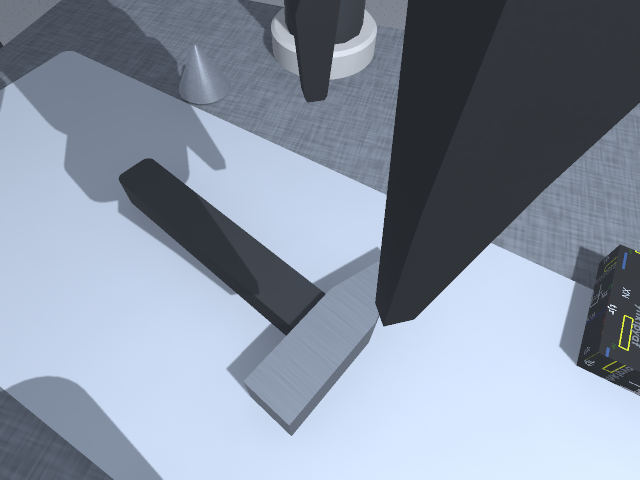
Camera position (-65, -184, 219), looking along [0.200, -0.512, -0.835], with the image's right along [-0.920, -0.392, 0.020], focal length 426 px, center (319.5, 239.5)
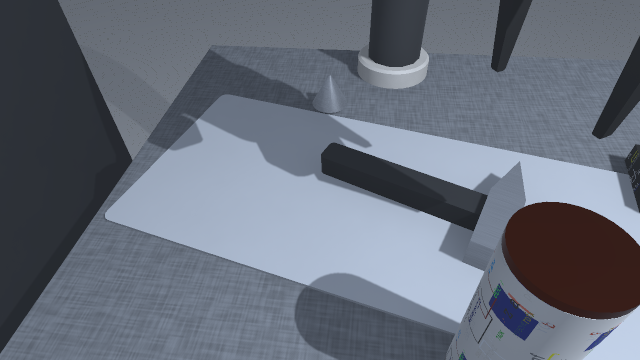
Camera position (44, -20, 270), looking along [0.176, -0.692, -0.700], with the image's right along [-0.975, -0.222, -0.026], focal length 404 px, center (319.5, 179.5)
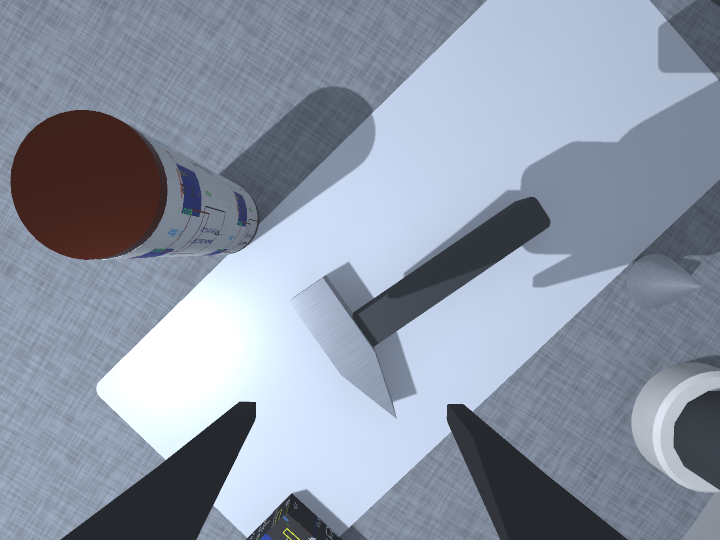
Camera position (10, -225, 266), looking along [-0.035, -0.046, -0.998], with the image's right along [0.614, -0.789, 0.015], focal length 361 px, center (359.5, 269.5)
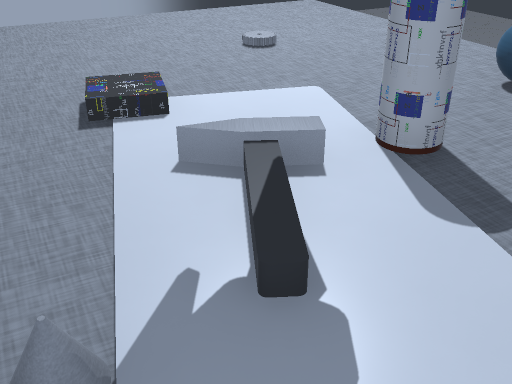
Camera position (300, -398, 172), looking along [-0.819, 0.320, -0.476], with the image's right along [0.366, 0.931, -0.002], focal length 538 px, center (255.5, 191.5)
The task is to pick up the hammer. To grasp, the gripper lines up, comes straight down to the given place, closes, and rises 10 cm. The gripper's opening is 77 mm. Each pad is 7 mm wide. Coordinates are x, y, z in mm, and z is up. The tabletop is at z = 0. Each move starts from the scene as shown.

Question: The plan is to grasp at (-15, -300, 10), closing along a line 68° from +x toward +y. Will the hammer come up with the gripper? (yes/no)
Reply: no

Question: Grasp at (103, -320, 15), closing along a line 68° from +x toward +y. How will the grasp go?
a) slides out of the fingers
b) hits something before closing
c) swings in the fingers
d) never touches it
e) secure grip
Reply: c
